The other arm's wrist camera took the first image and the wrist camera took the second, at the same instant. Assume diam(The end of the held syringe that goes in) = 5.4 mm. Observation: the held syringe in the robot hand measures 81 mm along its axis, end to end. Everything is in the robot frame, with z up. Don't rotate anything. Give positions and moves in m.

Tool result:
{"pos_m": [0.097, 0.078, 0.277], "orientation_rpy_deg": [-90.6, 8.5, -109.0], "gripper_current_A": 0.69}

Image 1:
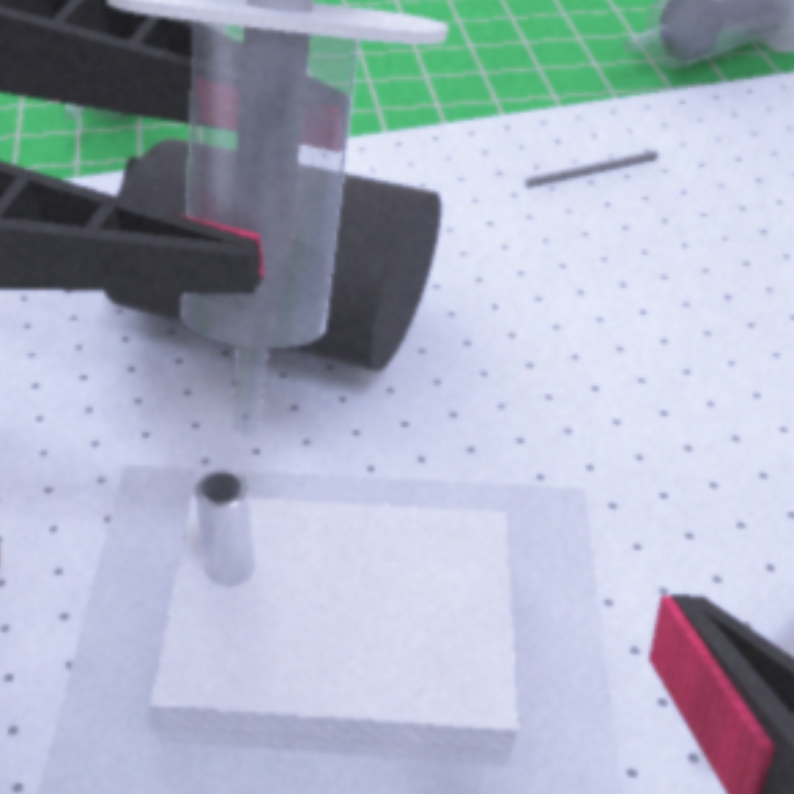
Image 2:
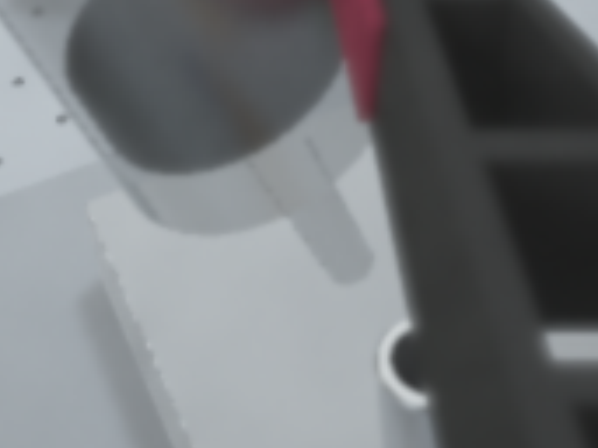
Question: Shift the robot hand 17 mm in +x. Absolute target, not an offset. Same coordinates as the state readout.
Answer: [0.114, 0.078, 0.277]
